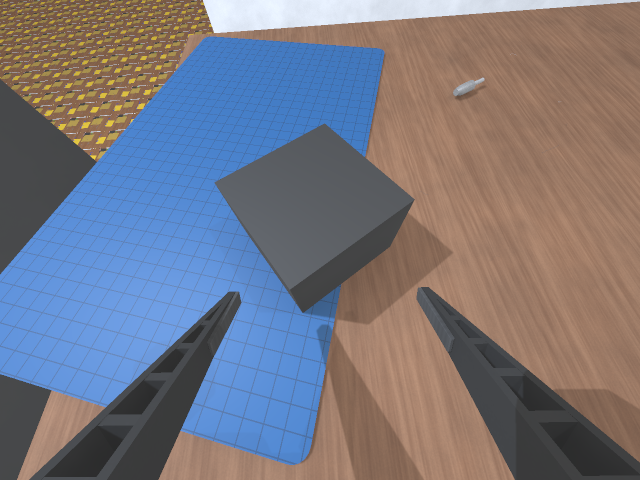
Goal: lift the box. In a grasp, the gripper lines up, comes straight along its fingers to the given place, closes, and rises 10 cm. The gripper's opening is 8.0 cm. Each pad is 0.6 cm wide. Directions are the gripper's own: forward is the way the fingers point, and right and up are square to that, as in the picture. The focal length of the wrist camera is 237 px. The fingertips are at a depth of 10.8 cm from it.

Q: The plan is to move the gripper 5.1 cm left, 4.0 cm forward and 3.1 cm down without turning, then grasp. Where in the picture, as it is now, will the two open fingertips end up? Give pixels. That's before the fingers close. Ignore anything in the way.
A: [192, 299] and [311, 297]

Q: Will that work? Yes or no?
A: No
